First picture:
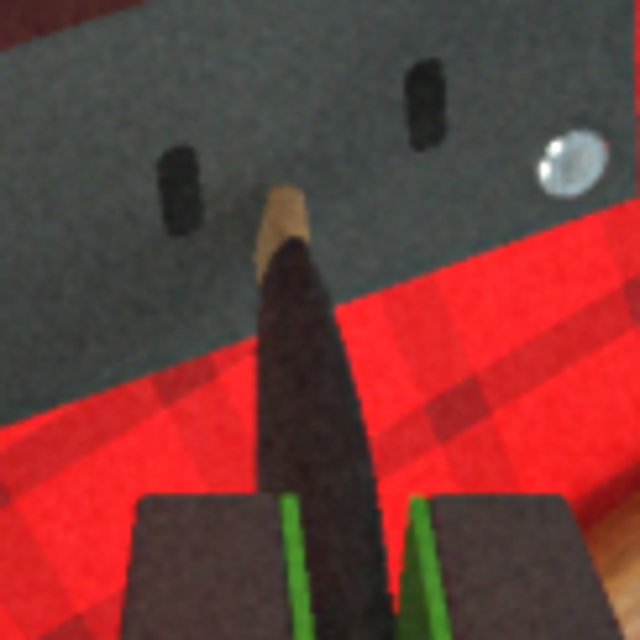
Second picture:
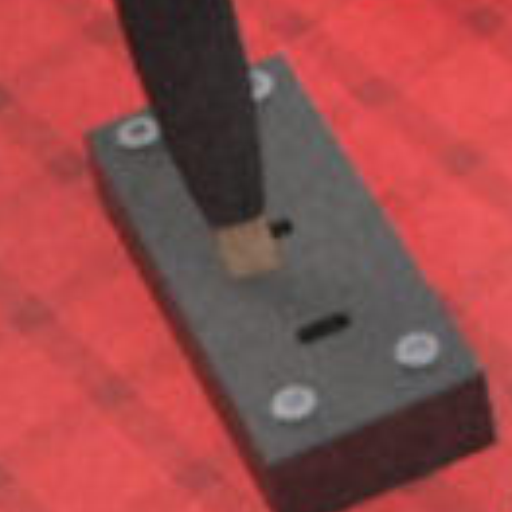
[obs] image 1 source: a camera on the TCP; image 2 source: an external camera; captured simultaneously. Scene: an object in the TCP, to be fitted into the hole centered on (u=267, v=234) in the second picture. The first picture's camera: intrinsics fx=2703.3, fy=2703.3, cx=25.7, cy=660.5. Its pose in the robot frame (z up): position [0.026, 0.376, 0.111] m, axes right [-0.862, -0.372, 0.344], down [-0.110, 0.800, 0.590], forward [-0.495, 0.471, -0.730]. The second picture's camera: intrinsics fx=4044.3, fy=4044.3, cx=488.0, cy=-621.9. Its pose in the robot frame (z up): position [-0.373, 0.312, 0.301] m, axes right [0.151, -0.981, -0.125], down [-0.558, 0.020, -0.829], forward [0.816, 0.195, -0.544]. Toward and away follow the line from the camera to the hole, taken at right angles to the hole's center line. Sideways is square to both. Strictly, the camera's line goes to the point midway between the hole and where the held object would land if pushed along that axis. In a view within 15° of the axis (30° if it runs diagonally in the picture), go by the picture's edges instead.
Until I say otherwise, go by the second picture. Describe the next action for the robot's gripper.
Swing the object's rear end 4 degrees right and 20 degrees closer to the camera, pivoting on its tip. Roll it 17 degrees counterclockwise, as seen from its rear end. Move the object 2.4 mm right and 6.3 mm farther from the camera. Then push it straight in.
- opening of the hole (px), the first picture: (180, 191)
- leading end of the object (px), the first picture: (278, 224)
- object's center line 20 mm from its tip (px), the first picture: (303, 418)
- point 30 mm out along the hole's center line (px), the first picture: (401, 456)
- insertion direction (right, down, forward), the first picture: [-0.34, -0.59, 0.73]
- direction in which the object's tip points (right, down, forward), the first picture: [0.00, -0.66, 0.75]
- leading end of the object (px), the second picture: (252, 270)
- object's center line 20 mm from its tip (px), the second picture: (204, 108)
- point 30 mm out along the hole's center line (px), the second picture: (224, 36)
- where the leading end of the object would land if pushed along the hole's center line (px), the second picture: (254, 278)
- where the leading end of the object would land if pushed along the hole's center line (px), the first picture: (270, 214)
